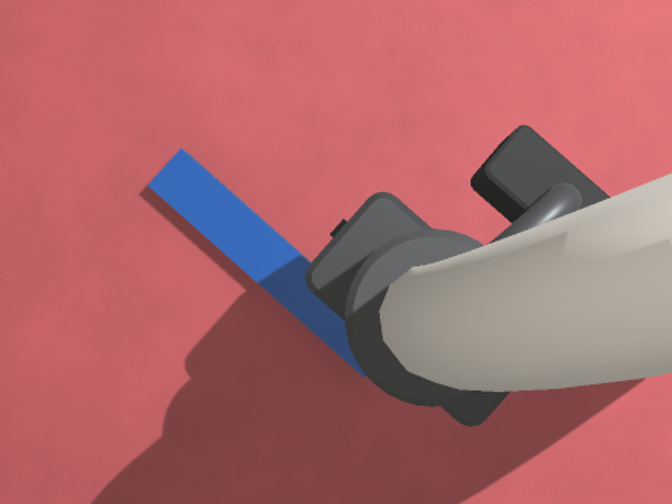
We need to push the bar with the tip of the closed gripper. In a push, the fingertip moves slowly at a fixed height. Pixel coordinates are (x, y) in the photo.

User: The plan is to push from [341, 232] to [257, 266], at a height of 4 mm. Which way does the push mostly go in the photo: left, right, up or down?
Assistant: left

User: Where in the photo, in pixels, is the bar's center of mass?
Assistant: [273, 262]

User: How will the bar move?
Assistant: It slides along with almost no turn.
